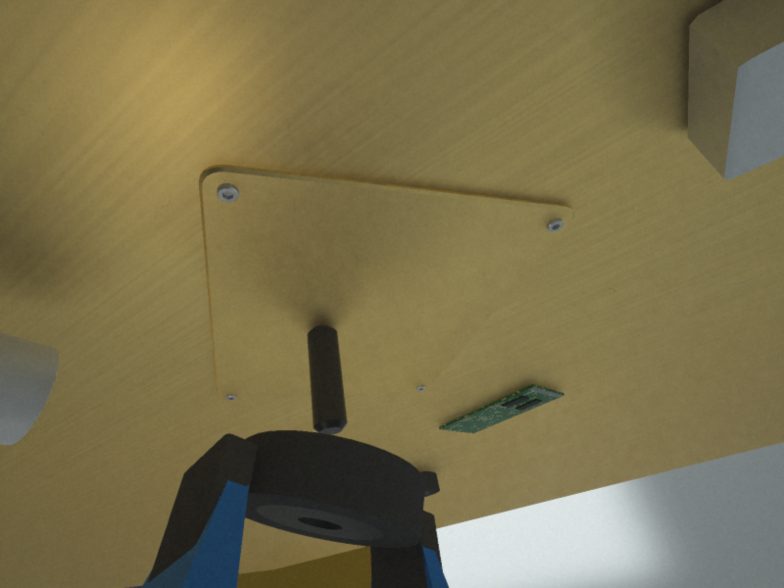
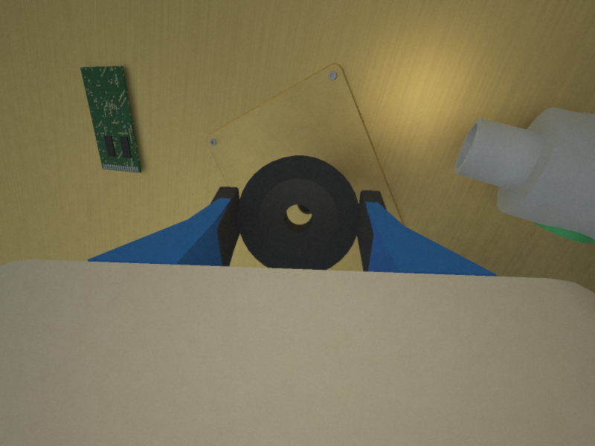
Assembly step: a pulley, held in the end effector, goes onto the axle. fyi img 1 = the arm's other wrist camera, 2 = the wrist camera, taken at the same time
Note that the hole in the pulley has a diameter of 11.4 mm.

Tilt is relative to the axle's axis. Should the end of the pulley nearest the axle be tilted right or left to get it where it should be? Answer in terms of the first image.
left
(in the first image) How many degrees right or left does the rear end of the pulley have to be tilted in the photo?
18.8° right.
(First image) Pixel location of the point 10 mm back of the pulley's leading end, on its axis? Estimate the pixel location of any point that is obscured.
(324, 506)
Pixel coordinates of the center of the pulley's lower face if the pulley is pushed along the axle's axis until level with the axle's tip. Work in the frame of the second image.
(306, 205)
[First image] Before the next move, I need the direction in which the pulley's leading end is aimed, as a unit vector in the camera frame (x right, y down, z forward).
[0.15, -0.77, 0.62]
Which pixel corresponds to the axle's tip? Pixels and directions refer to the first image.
(330, 431)
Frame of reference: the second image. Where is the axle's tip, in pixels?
(305, 205)
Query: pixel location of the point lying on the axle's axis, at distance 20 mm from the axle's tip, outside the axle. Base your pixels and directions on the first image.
(337, 509)
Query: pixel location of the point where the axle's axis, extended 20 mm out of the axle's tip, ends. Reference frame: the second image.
(290, 220)
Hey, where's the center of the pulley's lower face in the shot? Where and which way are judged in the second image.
(299, 212)
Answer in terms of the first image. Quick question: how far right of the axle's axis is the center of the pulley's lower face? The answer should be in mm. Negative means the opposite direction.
0
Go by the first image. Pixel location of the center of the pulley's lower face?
(333, 466)
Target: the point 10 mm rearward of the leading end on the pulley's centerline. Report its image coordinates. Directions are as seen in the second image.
(298, 216)
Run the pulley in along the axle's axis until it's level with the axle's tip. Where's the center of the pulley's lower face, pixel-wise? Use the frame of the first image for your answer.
(330, 431)
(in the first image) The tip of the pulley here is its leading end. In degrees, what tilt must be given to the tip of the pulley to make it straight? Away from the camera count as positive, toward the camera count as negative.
-3.1°
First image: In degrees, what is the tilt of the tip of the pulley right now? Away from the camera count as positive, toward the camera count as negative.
+3.1°
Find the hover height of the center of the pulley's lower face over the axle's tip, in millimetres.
9
